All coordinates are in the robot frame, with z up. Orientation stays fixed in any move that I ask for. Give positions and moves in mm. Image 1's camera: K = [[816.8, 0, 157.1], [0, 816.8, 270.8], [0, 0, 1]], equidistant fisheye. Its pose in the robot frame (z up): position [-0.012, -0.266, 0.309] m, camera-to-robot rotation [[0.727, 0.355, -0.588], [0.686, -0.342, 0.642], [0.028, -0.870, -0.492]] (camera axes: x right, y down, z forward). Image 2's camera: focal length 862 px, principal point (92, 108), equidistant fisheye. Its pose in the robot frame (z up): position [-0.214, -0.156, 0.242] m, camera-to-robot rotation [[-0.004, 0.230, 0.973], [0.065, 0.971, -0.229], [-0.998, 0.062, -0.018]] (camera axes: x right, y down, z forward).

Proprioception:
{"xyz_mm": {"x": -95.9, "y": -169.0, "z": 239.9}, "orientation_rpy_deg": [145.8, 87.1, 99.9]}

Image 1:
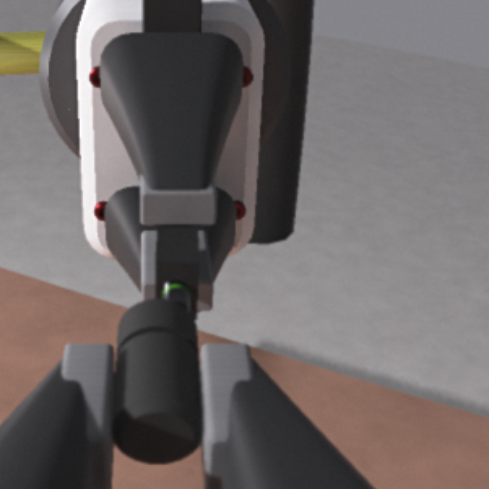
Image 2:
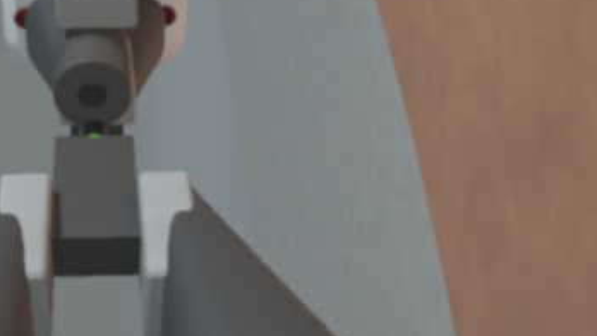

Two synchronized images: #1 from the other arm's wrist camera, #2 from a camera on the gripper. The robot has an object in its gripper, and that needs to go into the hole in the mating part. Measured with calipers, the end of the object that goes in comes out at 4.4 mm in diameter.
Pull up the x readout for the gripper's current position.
-95.9
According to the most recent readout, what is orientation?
[145.8, 87.1, 99.9]
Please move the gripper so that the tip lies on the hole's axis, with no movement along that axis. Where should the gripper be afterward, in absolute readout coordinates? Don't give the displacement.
{"x": -98.0, "y": -171.0, "z": 240.0}
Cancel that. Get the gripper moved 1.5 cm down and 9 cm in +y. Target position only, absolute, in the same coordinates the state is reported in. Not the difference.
{"x": -95.9, "y": -79.0, "z": 224.9}
